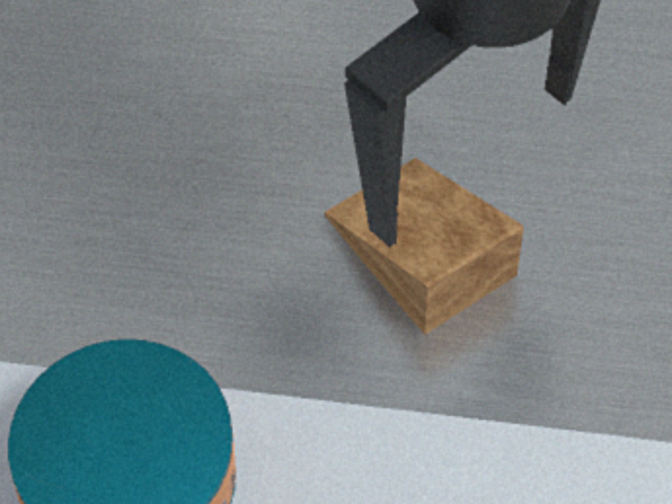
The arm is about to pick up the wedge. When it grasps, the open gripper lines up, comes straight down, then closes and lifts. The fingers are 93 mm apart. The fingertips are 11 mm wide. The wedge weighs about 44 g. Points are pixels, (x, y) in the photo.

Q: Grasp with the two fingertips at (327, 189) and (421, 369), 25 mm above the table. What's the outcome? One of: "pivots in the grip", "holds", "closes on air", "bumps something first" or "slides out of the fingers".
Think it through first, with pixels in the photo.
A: Way in: clear.
Between the pads: nothing. They close 3 mm to the side of it.
Answer: closes on air
